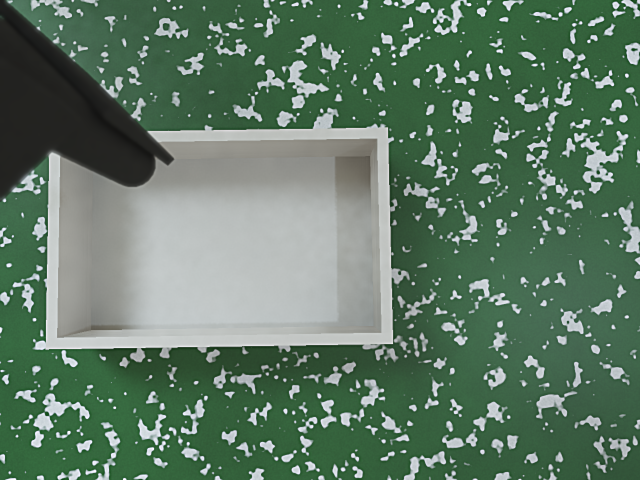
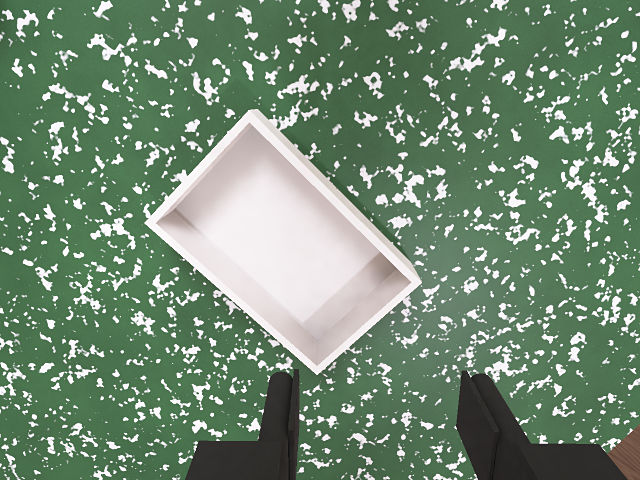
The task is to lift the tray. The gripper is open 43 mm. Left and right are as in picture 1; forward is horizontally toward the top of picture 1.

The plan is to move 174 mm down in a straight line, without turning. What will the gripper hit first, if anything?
The tray
